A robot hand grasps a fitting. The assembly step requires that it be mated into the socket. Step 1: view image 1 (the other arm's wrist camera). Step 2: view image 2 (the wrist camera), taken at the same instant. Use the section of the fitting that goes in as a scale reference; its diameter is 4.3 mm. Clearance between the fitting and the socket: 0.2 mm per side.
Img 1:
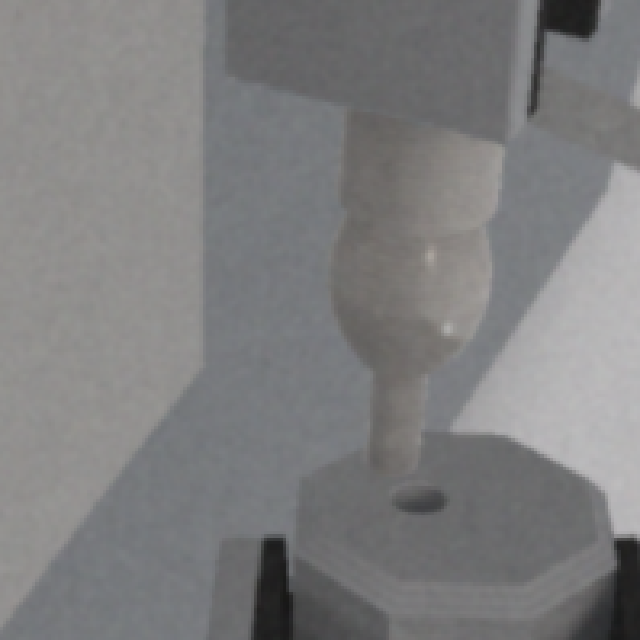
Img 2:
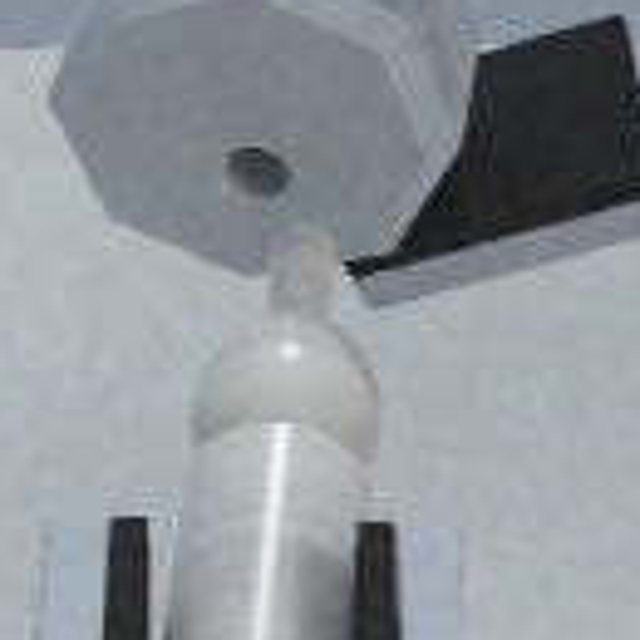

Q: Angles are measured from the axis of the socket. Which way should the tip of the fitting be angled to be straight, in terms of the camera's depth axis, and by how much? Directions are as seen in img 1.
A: Toward the camera, 6°

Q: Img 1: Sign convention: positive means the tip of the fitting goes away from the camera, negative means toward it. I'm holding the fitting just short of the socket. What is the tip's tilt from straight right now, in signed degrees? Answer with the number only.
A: 6

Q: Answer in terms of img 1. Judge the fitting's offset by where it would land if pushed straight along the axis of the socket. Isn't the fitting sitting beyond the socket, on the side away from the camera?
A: No

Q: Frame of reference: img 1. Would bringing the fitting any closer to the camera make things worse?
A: Yes

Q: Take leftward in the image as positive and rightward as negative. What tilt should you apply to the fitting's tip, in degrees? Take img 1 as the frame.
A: -2°

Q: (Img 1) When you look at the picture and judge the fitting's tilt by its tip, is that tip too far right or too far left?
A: The tip is too far left.

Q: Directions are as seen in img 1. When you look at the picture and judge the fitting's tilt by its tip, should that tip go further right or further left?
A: The tip should go further right.

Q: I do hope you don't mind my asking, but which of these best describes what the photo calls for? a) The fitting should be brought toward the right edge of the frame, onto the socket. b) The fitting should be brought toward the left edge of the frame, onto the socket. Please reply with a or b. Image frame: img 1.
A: a

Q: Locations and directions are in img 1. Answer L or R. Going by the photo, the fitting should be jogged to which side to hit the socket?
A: R

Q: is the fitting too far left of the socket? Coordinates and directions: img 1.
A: yes
